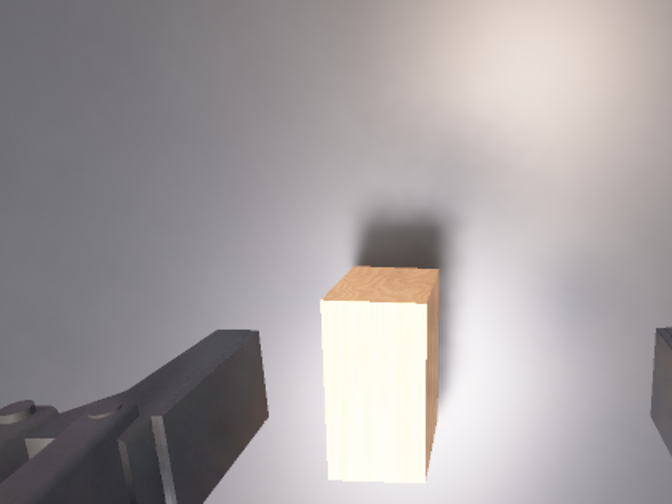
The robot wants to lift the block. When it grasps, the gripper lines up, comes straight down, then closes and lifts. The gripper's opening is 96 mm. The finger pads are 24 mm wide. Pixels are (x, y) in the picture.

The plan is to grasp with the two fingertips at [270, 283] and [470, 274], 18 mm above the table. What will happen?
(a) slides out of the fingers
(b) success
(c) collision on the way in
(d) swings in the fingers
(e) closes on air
b
